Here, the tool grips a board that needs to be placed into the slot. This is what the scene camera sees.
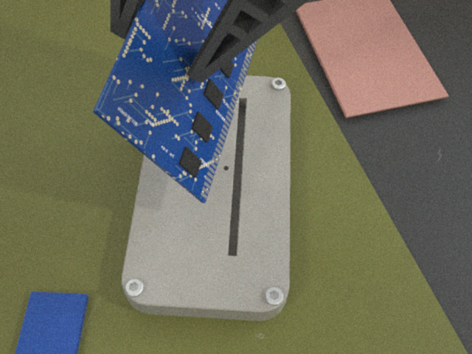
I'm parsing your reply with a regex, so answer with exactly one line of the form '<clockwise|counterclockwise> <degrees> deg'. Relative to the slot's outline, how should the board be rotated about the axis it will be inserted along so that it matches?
counterclockwise 14 deg
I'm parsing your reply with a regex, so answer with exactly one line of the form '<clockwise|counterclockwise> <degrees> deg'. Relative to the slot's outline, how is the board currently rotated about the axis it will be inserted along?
clockwise 14 deg
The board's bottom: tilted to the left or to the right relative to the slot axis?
Right
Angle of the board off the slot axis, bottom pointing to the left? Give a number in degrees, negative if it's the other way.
-30
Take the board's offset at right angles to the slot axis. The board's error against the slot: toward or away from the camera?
Away
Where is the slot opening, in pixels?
(237, 169)
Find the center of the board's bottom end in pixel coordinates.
(231, 115)
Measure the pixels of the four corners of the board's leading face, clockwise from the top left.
(253, 43), (256, 43), (206, 199), (203, 199)
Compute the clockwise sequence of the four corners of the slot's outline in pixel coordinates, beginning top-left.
(239, 97), (246, 97), (236, 255), (227, 254)
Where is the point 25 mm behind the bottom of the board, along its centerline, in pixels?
(195, 74)
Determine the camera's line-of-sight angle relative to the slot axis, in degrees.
33
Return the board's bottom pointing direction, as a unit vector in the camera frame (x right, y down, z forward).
[0.49, 0.48, 0.73]
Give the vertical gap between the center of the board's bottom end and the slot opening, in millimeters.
21.6
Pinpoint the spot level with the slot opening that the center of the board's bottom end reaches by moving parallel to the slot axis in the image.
(231, 149)
